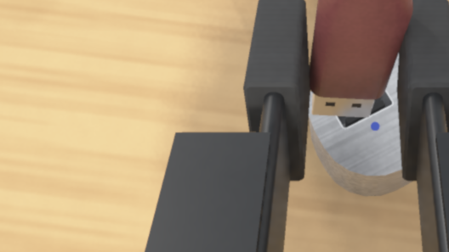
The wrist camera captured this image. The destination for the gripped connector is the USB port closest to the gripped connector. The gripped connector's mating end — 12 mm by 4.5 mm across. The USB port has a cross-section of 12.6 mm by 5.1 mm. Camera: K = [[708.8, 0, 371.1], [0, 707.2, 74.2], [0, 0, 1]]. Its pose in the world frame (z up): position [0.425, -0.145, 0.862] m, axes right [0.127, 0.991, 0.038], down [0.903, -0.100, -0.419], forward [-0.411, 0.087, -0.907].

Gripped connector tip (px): (340, 106)
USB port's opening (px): (363, 107)
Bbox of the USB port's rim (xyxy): [333, 86, 393, 128]
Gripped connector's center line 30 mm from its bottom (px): (358, 31)
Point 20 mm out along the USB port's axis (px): (366, 69)
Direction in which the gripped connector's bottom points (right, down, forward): [-0.14, 0.47, 0.87]
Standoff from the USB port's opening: 10.8 mm
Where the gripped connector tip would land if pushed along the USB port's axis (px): (340, 125)
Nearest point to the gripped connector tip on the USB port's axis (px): (364, 88)
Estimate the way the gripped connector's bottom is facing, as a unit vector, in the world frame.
[0.05, -0.11, -0.99]
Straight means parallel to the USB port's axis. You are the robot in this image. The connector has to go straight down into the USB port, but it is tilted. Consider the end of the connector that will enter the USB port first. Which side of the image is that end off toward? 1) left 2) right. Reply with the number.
1
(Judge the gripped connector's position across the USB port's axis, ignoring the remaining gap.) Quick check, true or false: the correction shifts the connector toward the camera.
False
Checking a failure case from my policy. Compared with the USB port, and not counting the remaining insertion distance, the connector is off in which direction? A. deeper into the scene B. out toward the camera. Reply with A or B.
B
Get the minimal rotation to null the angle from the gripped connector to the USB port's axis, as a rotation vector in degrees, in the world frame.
[6, 3, 0]
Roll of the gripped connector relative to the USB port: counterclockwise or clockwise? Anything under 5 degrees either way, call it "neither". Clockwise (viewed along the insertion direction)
Clockwise
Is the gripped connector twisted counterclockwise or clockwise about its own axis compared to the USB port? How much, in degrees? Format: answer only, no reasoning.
Clockwise, 29 degrees
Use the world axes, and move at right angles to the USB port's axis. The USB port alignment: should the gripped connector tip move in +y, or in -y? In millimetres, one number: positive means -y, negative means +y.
-5.6
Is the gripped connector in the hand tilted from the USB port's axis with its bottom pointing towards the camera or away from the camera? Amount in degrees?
Towards, 4 degrees
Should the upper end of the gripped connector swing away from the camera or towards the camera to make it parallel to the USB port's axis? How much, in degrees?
Towards, 4 degrees
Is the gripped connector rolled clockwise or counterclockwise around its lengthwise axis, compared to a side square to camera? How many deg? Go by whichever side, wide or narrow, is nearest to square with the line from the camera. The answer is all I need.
Counterclockwise, 12 degrees
